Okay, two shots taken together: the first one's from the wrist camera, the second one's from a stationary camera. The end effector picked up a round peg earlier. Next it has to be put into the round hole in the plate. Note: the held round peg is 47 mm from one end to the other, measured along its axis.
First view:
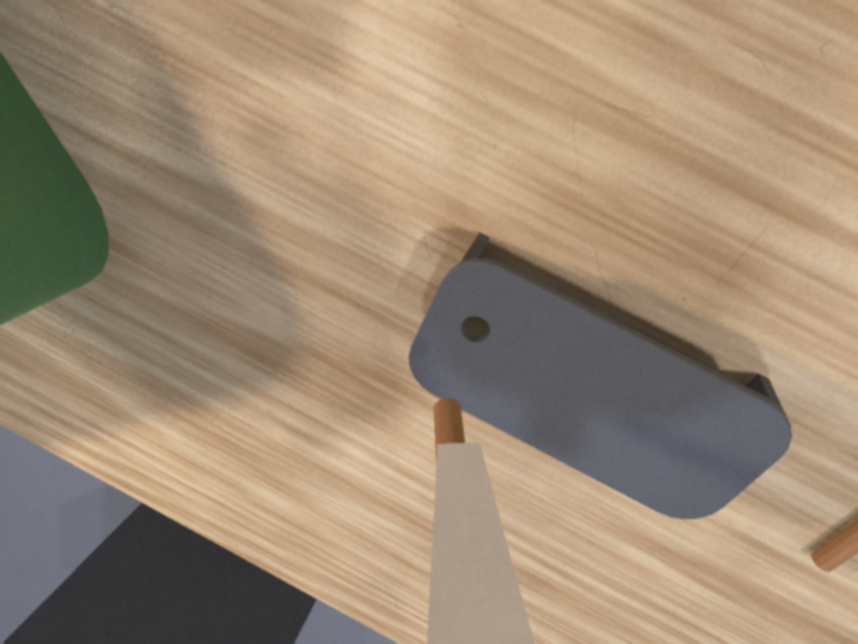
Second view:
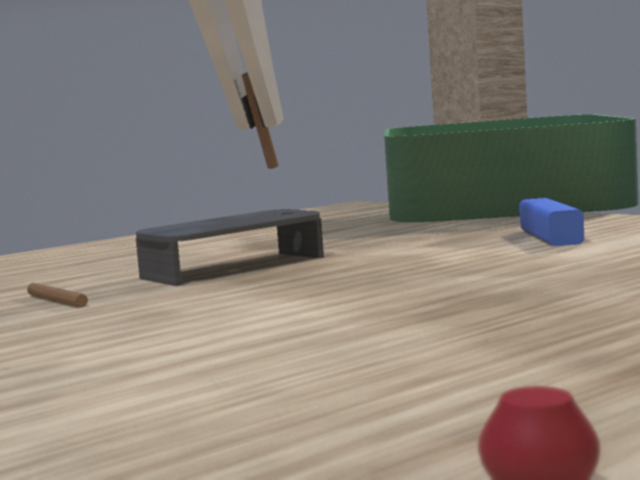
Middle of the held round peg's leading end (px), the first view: [447, 407]
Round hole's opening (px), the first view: [475, 329]
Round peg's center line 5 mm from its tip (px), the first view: [448, 423]
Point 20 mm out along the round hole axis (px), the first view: [454, 376]
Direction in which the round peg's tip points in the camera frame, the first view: [-0.03, -0.50, 0.86]
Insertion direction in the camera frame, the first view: [0.28, -0.46, 0.84]
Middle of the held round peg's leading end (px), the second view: [273, 166]
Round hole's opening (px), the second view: [287, 213]
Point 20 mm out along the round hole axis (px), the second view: [283, 171]
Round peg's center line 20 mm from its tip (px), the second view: [262, 127]
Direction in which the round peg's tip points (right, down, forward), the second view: [0.24, 0.89, 0.38]
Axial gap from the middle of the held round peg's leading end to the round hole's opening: 22.4 mm
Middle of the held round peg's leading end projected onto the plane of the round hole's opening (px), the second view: [276, 213]
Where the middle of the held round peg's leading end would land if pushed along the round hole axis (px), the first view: [470, 352]
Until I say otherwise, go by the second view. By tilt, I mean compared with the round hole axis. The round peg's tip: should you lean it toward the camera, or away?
toward
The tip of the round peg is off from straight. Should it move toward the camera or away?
toward
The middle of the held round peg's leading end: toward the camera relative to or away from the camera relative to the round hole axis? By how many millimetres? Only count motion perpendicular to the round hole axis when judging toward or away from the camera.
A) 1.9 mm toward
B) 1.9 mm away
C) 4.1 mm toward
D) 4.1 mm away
D
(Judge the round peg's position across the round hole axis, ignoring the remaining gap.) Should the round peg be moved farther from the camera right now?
No
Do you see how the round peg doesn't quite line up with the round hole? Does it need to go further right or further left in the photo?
It needs to go further right.
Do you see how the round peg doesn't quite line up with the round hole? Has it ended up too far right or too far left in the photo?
It's ended up too far left.
